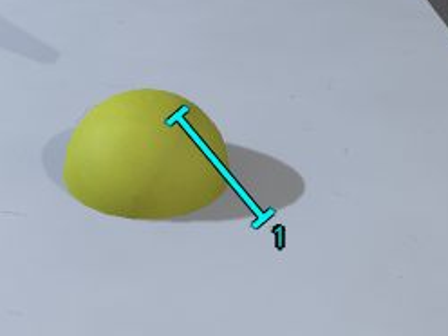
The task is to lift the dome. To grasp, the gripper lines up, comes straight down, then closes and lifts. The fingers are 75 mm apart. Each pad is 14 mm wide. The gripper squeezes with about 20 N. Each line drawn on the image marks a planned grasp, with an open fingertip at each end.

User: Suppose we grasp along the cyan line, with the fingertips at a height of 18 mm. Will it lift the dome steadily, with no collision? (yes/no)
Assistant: no
